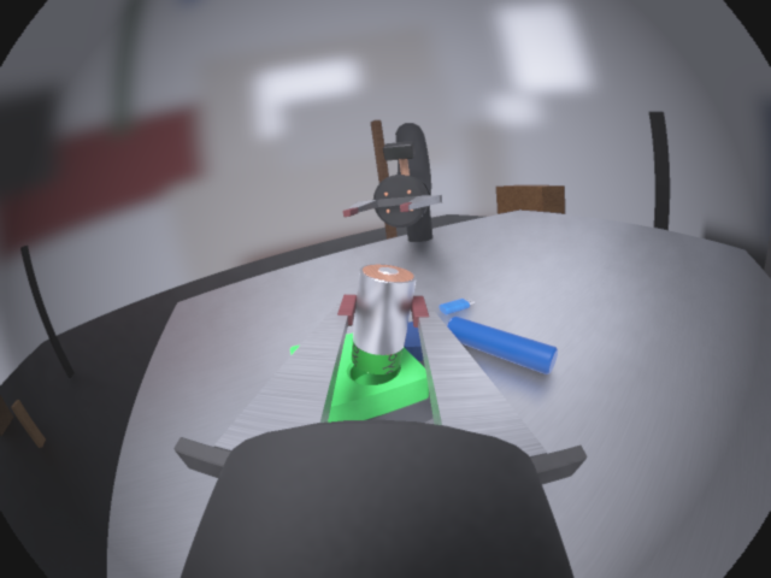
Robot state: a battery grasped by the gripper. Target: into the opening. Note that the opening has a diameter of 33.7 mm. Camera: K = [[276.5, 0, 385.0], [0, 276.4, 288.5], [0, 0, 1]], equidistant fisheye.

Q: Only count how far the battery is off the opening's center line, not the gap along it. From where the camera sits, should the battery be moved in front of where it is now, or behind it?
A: behind
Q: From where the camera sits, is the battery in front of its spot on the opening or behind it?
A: in front
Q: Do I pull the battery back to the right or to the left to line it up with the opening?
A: left
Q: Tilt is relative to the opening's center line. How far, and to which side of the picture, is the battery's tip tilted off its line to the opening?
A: 11° to the left
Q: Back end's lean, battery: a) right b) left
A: a
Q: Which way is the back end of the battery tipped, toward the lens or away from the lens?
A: Toward the lens
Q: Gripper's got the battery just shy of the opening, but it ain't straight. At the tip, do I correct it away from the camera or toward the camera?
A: Toward
